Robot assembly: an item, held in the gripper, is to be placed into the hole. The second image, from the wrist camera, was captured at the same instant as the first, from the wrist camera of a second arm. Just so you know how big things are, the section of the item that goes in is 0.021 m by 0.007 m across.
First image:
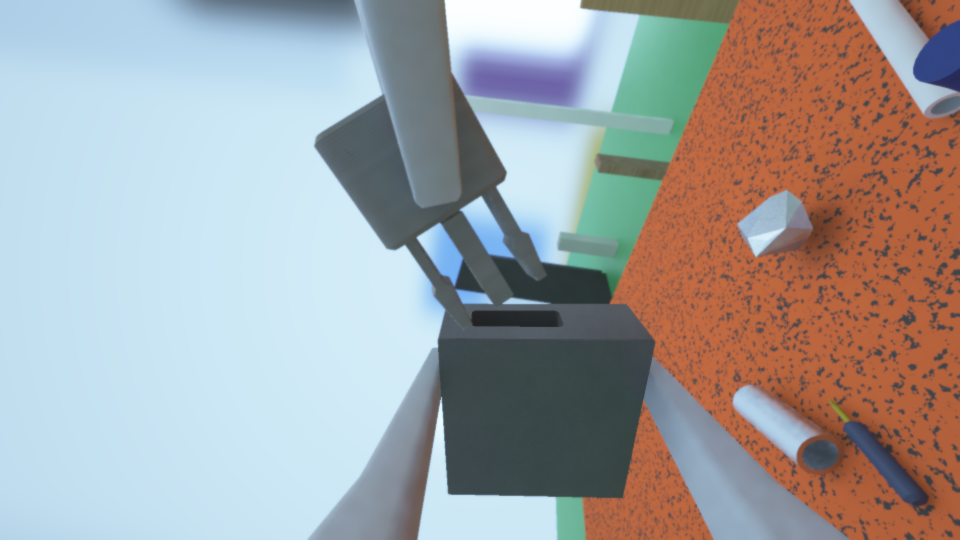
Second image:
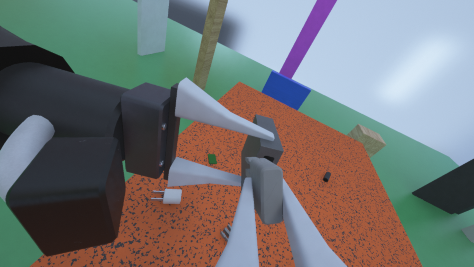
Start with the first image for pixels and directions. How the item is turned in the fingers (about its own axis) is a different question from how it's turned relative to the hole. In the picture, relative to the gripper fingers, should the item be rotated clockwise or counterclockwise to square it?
It should be rotated clockwise.
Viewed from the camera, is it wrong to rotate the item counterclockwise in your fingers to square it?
Yes
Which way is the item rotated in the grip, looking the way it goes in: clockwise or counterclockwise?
counterclockwise
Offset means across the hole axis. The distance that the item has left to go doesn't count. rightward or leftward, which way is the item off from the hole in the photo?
leftward
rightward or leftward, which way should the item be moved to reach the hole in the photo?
rightward
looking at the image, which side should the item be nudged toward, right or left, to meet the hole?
right
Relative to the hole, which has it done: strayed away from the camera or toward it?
toward
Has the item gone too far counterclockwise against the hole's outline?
Yes
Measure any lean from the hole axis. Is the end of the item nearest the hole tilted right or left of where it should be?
right
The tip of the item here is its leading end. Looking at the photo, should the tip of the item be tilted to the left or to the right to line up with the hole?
To the left.
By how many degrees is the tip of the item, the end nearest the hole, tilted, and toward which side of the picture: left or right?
30° to the right
